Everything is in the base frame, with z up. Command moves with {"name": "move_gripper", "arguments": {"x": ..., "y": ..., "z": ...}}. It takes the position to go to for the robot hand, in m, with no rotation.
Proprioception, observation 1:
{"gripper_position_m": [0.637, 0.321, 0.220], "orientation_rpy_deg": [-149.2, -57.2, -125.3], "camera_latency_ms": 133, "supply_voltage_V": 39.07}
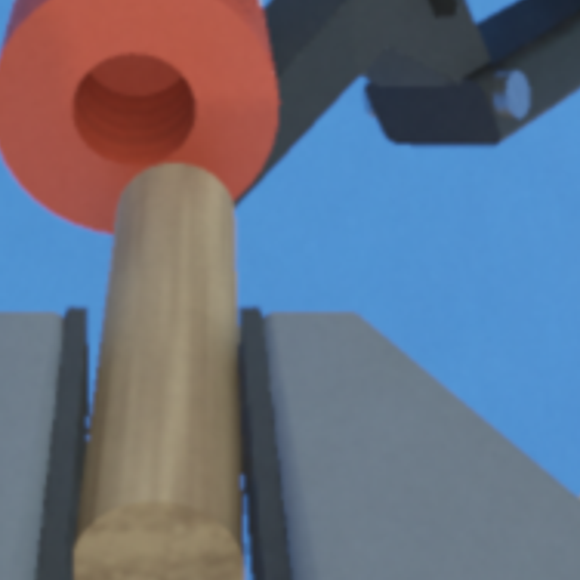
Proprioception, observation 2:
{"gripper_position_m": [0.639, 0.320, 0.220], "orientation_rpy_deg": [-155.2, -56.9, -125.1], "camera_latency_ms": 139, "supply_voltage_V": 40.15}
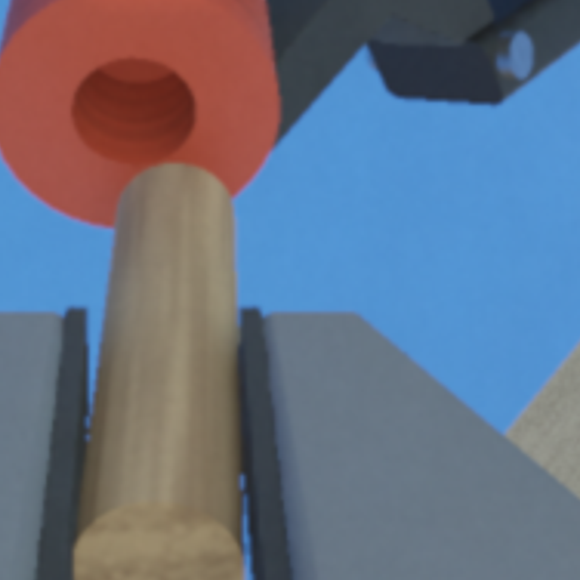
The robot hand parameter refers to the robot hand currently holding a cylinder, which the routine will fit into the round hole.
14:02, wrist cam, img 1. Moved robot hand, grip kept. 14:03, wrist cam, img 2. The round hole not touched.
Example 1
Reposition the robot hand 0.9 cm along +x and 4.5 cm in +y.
{"name": "move_gripper", "arguments": {"x": 0.648, "y": 0.365, "z": 0.220}}

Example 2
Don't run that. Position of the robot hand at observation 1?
[0.637, 0.321, 0.220]
